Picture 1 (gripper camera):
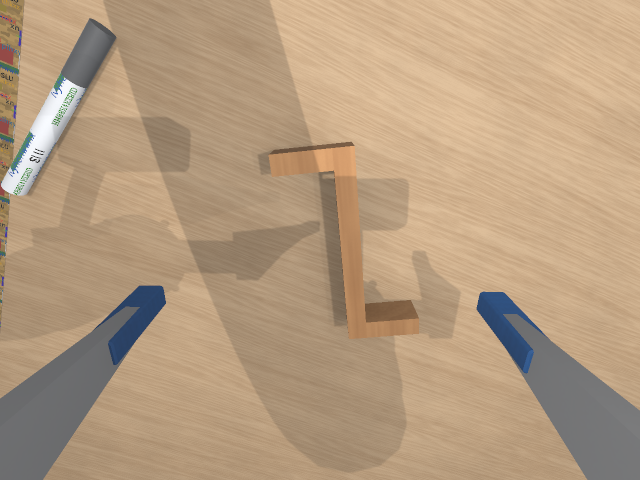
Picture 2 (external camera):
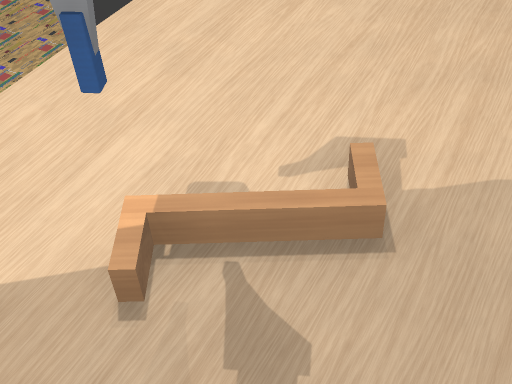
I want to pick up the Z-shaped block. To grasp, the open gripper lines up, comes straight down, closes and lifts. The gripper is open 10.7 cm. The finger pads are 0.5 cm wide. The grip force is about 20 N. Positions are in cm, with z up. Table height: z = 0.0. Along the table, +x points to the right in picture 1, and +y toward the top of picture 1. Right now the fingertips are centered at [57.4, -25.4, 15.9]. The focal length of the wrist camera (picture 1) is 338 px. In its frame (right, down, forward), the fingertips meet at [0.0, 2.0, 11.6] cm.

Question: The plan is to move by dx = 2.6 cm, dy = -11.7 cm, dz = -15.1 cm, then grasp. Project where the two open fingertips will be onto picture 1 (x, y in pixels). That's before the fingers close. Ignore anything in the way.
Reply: [290, 321] and [412, 323]

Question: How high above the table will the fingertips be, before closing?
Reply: 0.8 cm

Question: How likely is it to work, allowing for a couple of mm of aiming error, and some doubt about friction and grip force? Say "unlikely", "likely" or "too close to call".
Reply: too close to call

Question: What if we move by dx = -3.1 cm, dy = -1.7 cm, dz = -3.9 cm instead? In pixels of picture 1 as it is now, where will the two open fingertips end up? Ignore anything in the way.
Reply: [141, 283] and [369, 288]

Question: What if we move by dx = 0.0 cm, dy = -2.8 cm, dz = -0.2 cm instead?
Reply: [180, 355] and [462, 360]

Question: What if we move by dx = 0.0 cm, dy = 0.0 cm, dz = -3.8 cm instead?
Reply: [202, 250] and [441, 255]

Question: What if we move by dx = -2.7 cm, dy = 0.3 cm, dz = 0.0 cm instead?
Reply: [84, 287] and [397, 293]

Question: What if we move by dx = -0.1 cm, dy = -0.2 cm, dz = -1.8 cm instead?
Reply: [184, 275] and [455, 280]

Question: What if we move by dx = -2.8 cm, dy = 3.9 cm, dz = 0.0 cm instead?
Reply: [51, 181] and [405, 187]

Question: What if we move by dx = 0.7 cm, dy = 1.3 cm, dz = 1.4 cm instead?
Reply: [161, 282] and [529, 288]
